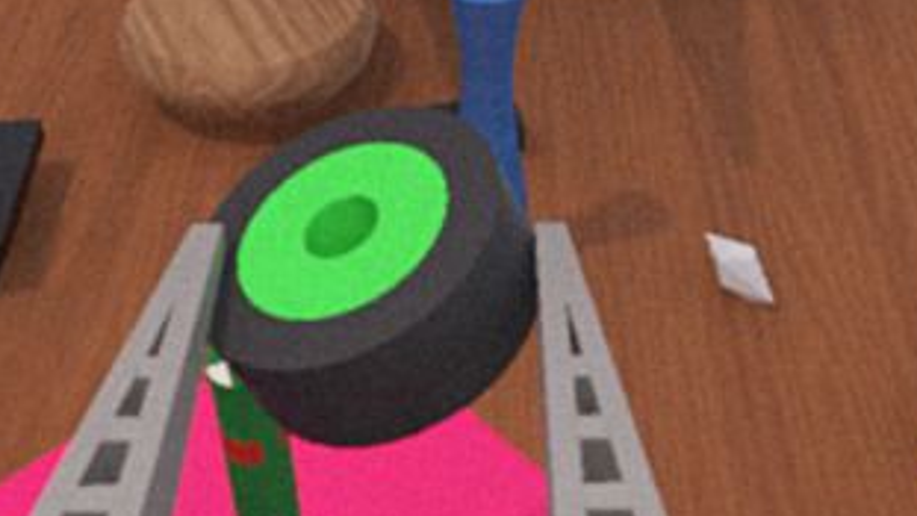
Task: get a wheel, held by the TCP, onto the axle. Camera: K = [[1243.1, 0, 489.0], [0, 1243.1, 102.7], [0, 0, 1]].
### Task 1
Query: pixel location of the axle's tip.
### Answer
(242, 357)
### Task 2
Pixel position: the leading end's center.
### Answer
(395, 311)
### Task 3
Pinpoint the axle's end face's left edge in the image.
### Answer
(205, 363)
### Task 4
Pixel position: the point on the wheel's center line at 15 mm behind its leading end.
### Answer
(349, 238)
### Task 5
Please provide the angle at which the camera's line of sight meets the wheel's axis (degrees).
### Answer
45°
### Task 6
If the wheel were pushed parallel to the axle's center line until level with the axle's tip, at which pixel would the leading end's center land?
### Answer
(398, 359)
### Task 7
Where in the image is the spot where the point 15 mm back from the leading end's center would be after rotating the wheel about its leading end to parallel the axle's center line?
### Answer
(391, 226)
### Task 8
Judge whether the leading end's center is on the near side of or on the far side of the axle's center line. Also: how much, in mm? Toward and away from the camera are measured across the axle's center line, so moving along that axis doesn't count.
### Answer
Near side, 4 mm
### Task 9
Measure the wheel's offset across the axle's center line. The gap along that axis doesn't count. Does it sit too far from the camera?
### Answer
No.
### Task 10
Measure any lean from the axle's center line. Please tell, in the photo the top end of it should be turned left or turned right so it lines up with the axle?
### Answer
right
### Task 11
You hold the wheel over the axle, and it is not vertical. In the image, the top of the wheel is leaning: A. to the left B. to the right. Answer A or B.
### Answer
A
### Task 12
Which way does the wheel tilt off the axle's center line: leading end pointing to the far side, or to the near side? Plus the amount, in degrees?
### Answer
Far side, 1°
